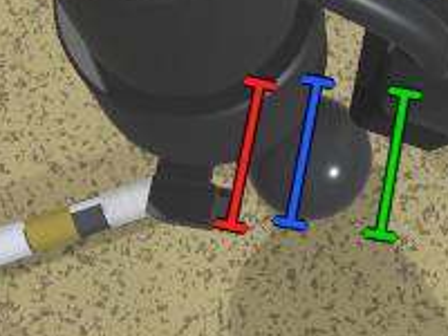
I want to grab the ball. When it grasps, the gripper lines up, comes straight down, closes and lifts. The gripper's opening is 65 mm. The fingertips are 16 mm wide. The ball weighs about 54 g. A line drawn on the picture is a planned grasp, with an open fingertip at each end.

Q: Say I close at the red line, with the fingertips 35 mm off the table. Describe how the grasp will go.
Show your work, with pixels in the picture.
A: Open fingertips: (230, 225) and (260, 83)
Way in: clear.
The fingers overlap it by 13 mm from their tips.
They only catch its edge, so the first finger pushes it aside.
Answer: A finger catches its edge, and pushes it aside.
